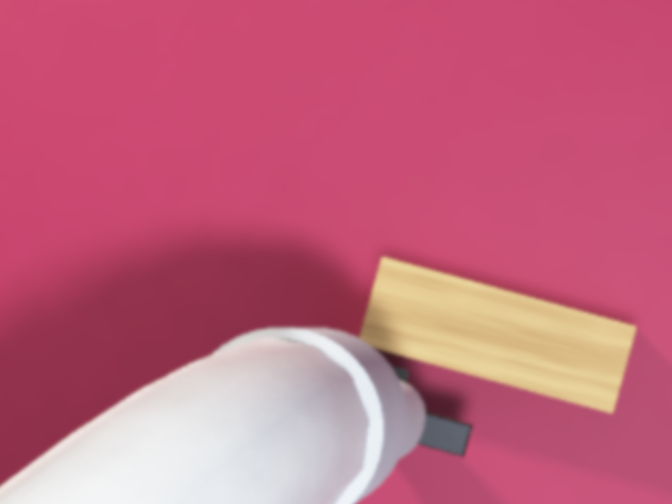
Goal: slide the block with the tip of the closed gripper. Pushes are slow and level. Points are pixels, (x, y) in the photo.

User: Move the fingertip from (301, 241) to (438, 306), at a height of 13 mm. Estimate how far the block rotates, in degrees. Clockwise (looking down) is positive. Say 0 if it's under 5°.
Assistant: 0
